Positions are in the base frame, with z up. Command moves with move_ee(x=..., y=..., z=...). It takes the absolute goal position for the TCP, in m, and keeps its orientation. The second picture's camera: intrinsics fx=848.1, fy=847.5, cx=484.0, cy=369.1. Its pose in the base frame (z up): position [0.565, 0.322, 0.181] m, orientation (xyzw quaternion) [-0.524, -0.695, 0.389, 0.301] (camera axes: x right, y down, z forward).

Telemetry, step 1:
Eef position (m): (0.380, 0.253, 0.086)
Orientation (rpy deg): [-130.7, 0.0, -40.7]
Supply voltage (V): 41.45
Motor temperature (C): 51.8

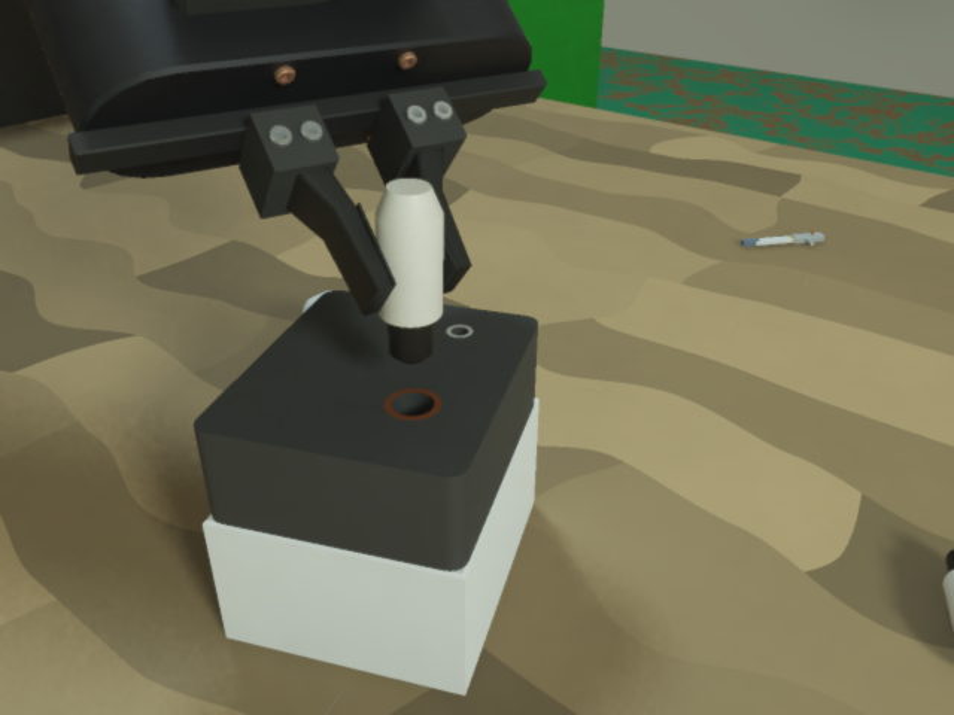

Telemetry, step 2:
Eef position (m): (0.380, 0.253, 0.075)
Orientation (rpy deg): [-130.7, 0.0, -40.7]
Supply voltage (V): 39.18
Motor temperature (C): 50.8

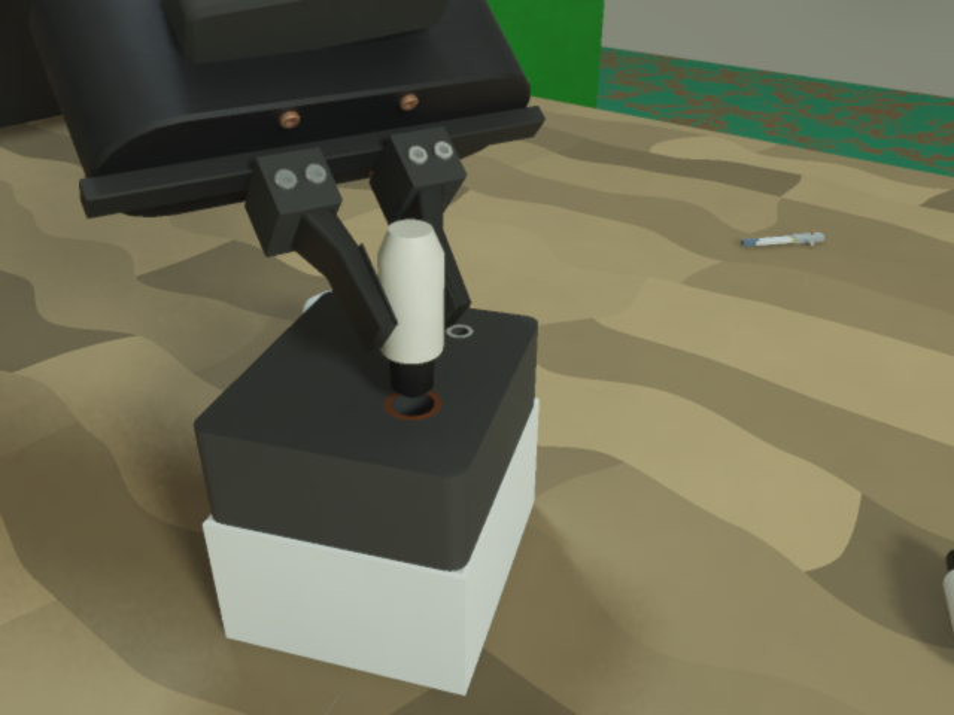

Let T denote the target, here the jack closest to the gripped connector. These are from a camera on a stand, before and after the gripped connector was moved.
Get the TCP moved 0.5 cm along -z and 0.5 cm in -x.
move_ee(x=0.375, y=0.253, z=0.070)
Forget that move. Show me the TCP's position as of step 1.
(0.380, 0.253, 0.086)
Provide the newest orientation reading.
[-130.7, 0.0, -40.7]
